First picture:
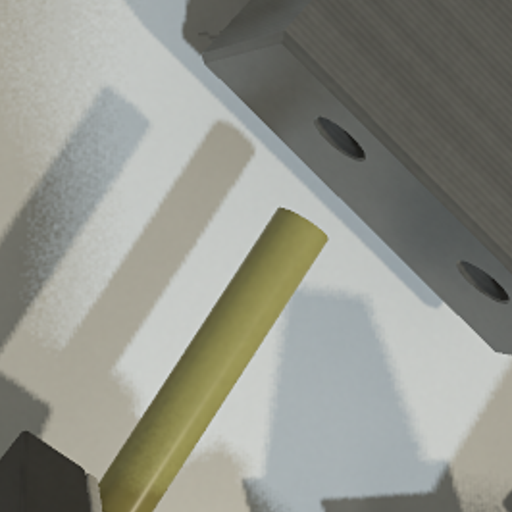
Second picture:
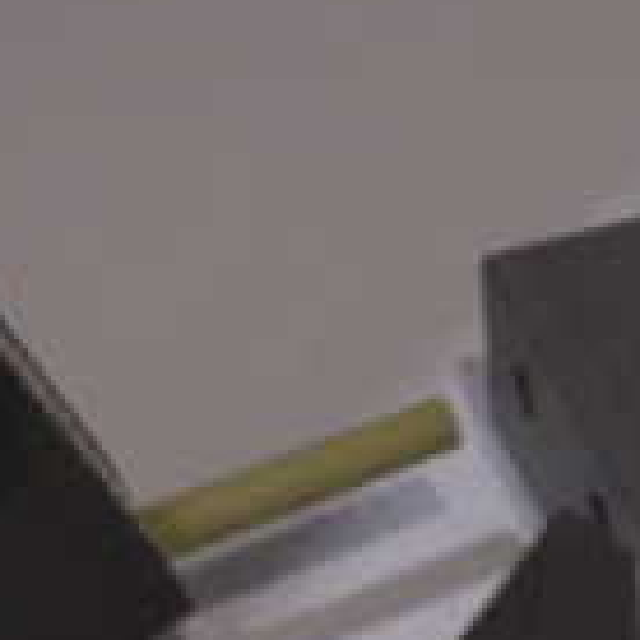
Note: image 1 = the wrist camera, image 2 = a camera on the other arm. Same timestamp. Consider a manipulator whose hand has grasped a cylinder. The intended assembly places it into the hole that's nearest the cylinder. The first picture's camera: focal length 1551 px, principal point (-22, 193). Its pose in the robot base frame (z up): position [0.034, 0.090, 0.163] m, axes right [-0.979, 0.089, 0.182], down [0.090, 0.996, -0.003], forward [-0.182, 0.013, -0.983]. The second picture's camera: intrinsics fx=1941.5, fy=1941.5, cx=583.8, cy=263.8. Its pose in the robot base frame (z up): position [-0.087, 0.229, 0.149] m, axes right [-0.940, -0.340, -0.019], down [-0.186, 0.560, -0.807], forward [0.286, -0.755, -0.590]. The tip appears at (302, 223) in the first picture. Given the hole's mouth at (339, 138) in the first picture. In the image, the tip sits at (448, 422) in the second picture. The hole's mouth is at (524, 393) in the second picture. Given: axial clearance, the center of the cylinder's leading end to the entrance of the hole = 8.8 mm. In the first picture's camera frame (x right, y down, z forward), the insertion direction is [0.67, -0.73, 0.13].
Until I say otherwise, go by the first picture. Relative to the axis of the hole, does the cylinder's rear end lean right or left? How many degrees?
8 degrees right
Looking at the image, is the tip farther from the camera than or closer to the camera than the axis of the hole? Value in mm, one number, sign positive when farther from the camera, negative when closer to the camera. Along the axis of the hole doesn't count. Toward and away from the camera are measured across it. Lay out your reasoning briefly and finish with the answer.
The first picture: tip at (302, 223), hole at (339, 138)
The second picture: tip at (448, 422), hole at (524, 393)
Let g be the gap along the axis, d the offset away from the first picture's camera, and s the offset to the right in the first picture
s ≈ 2.7 mm
In the first picture it looks 8.3 mm out along the axis: 0.95 g + 0.3 d = 8.3
In the second picture it looks 0.8 mm across the axis (down is positive): 0.91 d + 0.42 s = 0.8
Solving: g = 8.9 mm, d = -0.4 mm
Final answer: -0.4
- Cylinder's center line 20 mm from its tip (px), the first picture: (188, 400)
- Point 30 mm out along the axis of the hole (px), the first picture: (133, 371)
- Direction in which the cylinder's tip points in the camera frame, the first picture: [0.56, -0.82, 0.11]
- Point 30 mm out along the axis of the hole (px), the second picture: (232, 472)
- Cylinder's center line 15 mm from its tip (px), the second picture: (308, 476)
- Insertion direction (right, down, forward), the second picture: [0.93, -0.23, 0.29]
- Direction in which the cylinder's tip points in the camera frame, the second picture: [0.86, -0.31, 0.40]
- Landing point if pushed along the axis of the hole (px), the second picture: (532, 399)
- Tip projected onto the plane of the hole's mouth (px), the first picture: (362, 156)
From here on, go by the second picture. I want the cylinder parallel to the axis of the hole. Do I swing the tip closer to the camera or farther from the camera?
Closer
